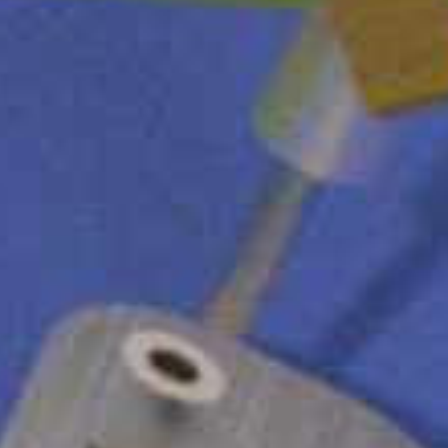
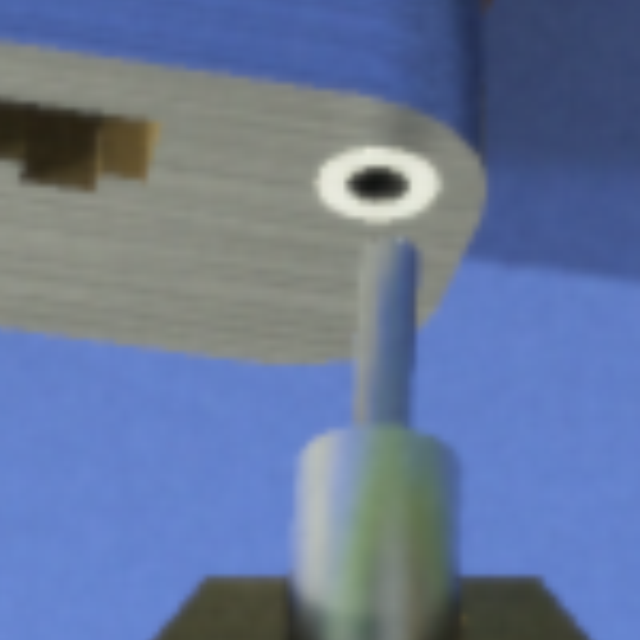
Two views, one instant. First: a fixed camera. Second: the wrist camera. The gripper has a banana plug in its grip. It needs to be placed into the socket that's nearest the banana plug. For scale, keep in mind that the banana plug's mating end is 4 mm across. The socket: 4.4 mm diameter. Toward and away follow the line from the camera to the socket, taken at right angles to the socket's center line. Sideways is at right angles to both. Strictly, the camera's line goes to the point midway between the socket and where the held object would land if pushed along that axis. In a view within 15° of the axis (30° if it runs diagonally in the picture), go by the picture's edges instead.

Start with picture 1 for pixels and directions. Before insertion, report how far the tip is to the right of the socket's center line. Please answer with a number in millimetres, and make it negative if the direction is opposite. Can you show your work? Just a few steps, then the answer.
Tip at [218, 327], socket at [173, 366]
Gap along the axis ≈ 4.0 mm
Pushed straight in, it lands at [195, 368]
Its miss has a component of 19.9 px to the right
Scale that way ≈ 13.1 px/mm
Offset = 19.9 / 13.1 = 1.5 mm
=> 1.5

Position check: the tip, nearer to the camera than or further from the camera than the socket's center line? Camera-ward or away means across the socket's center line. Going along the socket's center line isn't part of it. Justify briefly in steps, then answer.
Picture 1: tip at [218, 327], socket at [173, 366]
Picture 2: tip at [390, 247], socket at [378, 184]
Let g be the gap along the axis, d the offset away from picture 1's camera, and s the offset to the right in picture 1
s ≈ 1.5 mm
In picture 1 it looks 4.2 mm out along the axis: 0.87 g + 0.49 d = 4.2
In picture 2 it looks 0.9 mm across the axis (right is positive): 0.96 d - 0.28 s = 0.9
Solving: g = 4.1 mm, d = 1.4 mm
=> further

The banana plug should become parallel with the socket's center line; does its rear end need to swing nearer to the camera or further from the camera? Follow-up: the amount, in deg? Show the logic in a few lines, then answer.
If it were straight, the banana plug would be seen about 62° from end-on
It's seen about 59° from end-on
Its rear end leans 62 - 59 = 3° nearer to the camera, so its tip points further from the camera
=> 3 degrees further

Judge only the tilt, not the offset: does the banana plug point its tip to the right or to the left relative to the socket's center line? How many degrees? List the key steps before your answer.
Tip at [218, 327]
20 mm back along its center line: [331, 118]
If it were straight, that would be at [335, 114]
The difference has a component of 2.0 px to the left
At about 13.71 px/mm, that's 2.0 / 13.71 = 0.1 mm
Its rear end leans asin(0.1 / 20) = 0° that way
=> 0 degrees
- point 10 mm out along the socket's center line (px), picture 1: [230, 263]
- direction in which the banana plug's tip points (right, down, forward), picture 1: [-0.29, 0.70, 0.65]
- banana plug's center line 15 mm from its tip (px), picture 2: [381, 430]
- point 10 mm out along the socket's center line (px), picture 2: [377, 303]
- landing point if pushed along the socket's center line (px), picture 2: [390, 199]
